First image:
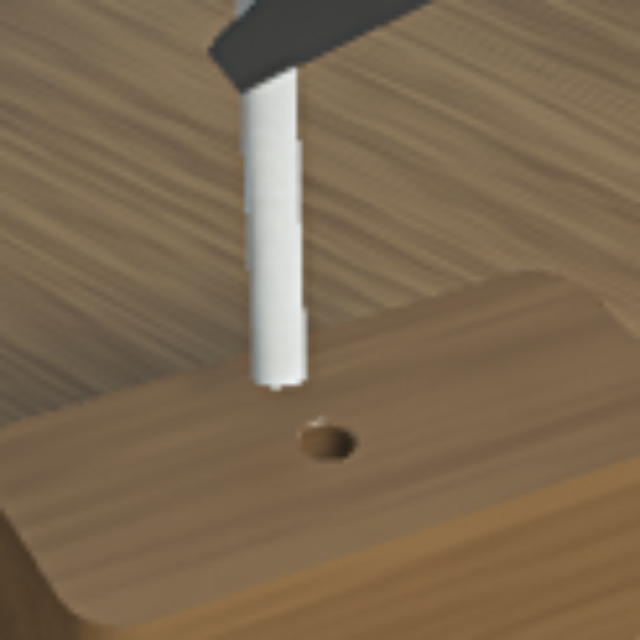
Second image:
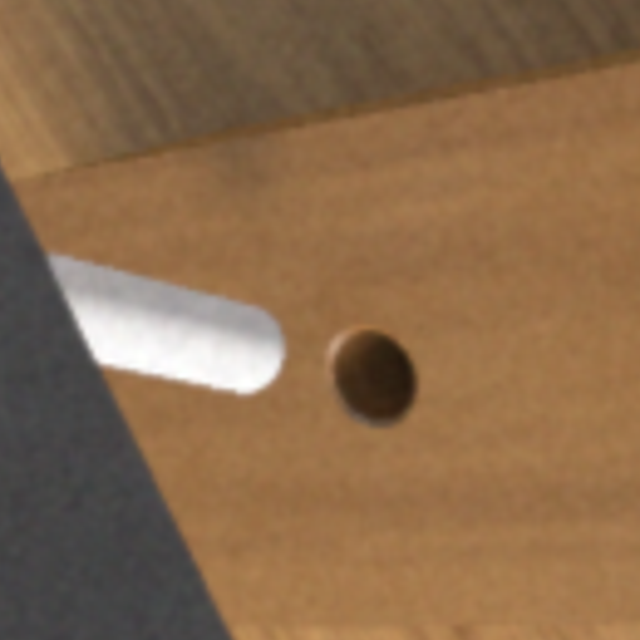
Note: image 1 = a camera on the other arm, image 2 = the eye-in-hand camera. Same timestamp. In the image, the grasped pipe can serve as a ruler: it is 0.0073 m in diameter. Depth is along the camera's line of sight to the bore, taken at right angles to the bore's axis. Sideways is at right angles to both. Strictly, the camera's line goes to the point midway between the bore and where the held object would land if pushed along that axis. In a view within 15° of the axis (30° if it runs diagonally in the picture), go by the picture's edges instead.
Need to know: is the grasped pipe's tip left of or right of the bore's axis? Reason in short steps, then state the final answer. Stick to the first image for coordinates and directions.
Tip at (279,377), bore at (327,440)
Gap along the axis ≈ 9.5 mm
Pushed straight in, it lands at (275,430)
Its miss has a component of 52.1 px left
Scale that way ≈ 6.95 px/mm
Offset = 52.1 / 6.95 = 7.5 mm
=> left
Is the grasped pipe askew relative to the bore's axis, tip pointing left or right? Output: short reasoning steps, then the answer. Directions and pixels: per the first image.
Tip at (279,377)
30 mm back along its center line: (270,158)
If it were straight, that would be at (292,190)
The difference has a component of 24.9 px left
At about 7.66 px/mm, that's 24.9 / 7.66 = 3.3 mm
Its rear end leans asin(3.3 / 30) = 6° that way, so its tip points right
=> right
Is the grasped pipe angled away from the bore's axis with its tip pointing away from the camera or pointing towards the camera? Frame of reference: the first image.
towards
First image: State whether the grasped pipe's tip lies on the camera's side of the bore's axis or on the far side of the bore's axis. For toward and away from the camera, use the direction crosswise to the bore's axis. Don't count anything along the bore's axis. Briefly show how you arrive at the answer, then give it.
The first image: tip at (279,377), bore at (327,440)
The second image: tip at (245,348), bore at (371,376)
Let g be the gap along the axis, d the offset away from the first image's camera, and s the offset to the right in the first image
s ≈ -7.5 mm
In the first image it looks 8.1 mm out along the axis: 0.76 g + 0.65 d + 0.01 s = 8.1
In the second image it looks 8.5 mm out along the axis: 0.53 g - 0.62 d - 0.58 s = 8.5
Solving: g = 9.5 mm, d = 1.4 mm
=> far side
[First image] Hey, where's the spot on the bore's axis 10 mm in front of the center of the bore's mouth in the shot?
(332,384)
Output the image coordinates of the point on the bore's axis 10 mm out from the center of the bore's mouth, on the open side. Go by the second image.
(312,403)
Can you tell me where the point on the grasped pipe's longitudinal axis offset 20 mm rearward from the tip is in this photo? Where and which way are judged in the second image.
(114,317)
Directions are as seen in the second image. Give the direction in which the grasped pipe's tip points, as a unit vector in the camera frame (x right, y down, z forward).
[0.63, 0.23, 0.74]
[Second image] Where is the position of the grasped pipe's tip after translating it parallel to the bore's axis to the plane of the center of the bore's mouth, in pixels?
(302,326)
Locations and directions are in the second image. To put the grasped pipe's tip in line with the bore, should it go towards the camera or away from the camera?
towards
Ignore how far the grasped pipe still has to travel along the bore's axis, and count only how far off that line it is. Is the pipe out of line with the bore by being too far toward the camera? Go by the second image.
No
